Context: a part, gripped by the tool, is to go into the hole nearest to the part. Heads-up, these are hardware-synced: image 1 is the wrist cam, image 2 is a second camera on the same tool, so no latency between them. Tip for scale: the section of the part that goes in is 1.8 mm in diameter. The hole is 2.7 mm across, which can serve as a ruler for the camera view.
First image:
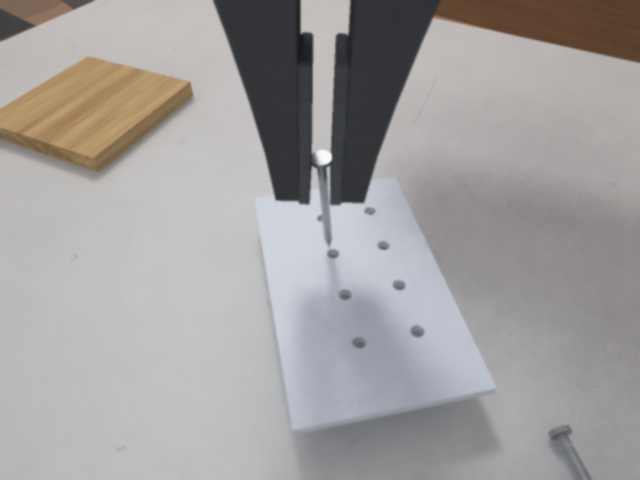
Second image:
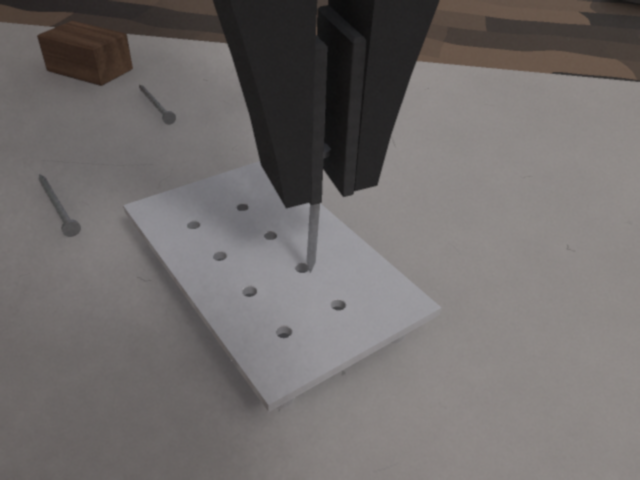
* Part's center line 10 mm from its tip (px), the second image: (313, 229)
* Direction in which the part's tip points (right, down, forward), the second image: [-0.06, 0.81, 0.58]
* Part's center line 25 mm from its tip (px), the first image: (321, 162)
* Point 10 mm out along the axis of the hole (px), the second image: (303, 227)
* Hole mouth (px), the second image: (302, 267)
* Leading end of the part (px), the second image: (310, 272)
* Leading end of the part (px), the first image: (329, 246)
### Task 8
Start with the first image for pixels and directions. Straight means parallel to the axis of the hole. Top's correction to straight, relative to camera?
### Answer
4° away from the camera.
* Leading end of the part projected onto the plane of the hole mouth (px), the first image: (329, 247)
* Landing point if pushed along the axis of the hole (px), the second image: (310, 273)
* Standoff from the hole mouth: 0 mm
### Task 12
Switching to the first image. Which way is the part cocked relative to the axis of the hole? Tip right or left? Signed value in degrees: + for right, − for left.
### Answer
3
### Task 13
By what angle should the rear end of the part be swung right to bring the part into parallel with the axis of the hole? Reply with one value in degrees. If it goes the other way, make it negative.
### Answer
3
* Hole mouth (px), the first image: (333, 253)
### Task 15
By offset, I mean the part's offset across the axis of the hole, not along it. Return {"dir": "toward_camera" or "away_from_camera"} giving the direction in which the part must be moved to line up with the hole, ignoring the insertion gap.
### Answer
{"dir": "toward_camera"}
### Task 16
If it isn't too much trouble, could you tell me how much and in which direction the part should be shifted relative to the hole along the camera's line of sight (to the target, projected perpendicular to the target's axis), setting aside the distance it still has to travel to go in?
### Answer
2 mm toward the camera
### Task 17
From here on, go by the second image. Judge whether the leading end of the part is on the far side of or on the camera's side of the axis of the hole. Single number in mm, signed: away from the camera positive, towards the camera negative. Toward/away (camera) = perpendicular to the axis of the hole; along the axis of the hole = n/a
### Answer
-1
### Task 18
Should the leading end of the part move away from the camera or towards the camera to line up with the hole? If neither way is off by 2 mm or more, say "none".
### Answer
none
